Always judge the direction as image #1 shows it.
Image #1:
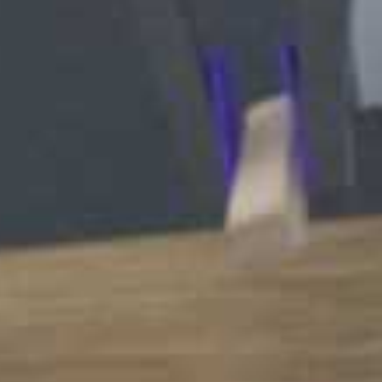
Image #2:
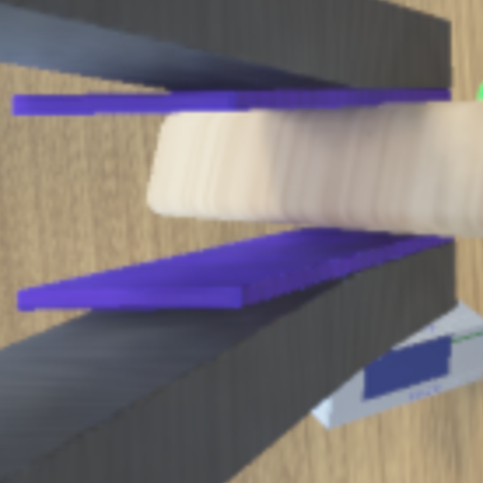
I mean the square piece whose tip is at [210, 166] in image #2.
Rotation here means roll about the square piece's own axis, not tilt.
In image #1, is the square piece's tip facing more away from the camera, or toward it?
Toward

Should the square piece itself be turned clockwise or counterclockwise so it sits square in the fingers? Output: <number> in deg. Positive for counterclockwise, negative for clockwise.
-12
